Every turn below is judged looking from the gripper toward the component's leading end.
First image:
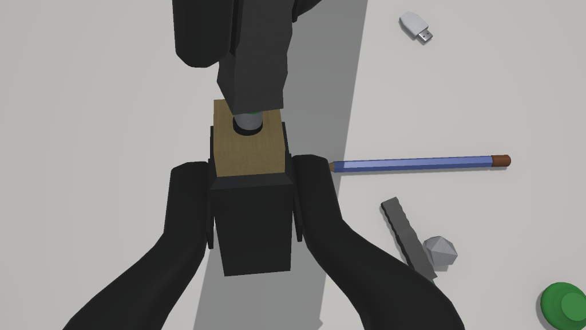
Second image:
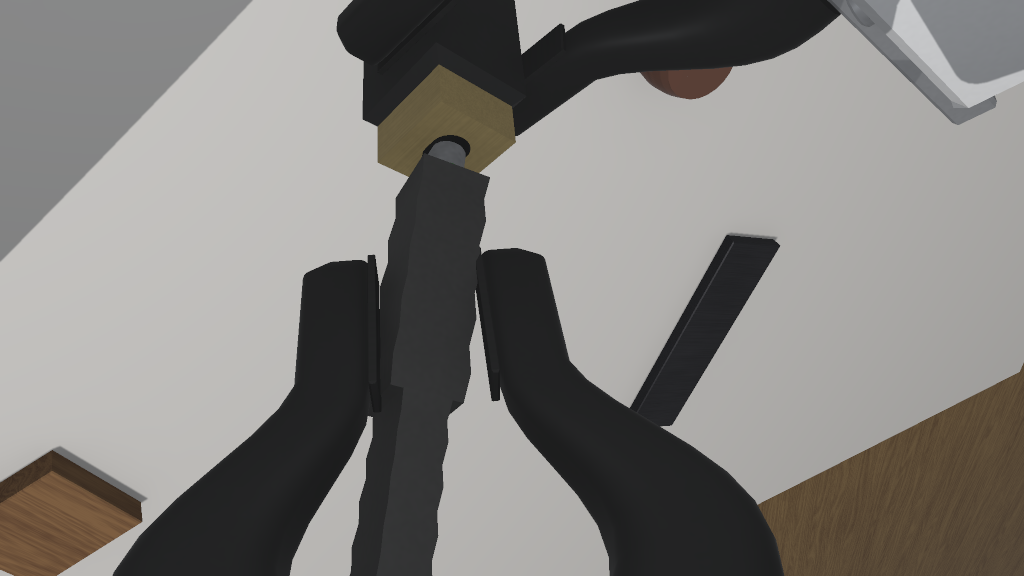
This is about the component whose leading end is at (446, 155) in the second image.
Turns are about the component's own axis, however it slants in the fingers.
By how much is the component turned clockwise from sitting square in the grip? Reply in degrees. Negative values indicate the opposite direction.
24.0
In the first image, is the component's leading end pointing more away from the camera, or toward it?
Away
